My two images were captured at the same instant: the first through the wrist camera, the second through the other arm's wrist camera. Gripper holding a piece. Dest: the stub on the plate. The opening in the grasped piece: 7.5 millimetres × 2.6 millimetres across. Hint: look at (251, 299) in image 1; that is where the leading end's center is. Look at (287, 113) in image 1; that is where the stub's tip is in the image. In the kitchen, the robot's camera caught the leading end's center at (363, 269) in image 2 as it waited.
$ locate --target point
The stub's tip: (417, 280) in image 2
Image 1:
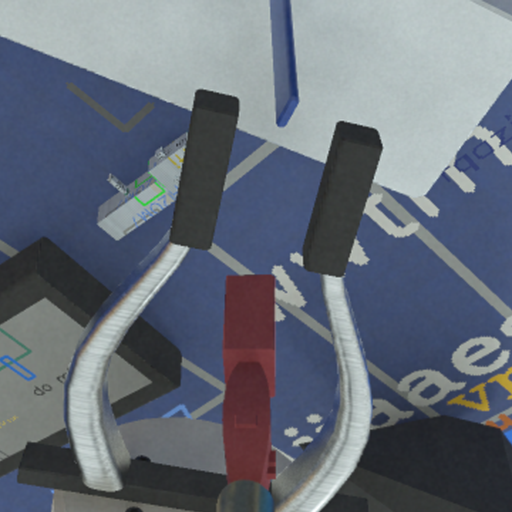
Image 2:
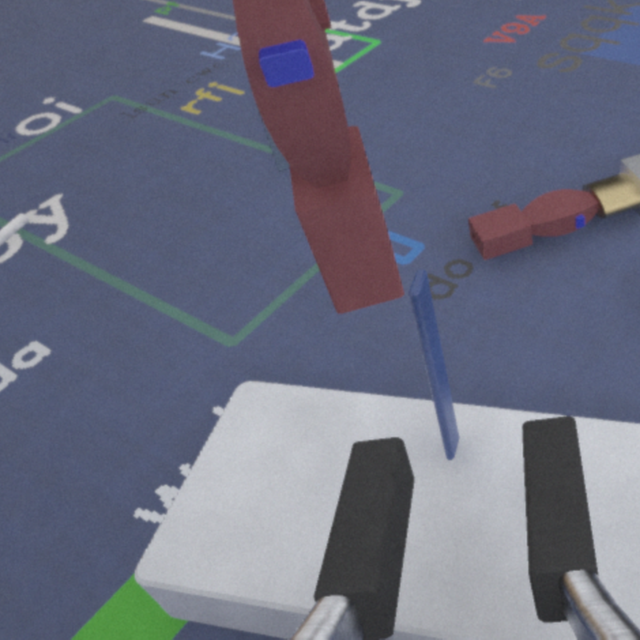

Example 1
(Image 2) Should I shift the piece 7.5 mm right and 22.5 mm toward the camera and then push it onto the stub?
No. That move goes the wrong way. Swing the piece's back end 4° away from the camera, pivoting on its leading end. Twist it 26° clockwise, as seen from its back end. Shift the piece 7.5 mm right and 22.5 mm away from the camera. Then guide it straight on.

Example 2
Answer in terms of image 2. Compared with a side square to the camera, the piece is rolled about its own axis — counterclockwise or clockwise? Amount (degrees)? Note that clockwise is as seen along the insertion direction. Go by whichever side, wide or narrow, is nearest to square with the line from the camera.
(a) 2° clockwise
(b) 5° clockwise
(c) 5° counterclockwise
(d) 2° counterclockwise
b
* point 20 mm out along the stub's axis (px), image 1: (292, 182)
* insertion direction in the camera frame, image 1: [-0.03, -0.78, 0.63]
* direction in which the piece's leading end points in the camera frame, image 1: [0.01, -0.82, 0.58]
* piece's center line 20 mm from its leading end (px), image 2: (322, 147)
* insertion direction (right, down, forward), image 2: [0.08, 0.73, 0.68]
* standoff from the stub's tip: 24.8 mm
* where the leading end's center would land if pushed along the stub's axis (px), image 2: (396, 386)
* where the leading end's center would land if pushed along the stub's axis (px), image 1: (249, 212)

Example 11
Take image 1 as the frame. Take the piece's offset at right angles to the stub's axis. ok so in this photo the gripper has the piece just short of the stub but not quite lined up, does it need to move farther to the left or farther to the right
farther to the right

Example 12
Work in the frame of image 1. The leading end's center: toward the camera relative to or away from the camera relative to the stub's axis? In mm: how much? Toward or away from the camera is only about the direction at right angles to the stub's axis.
22.3 mm away
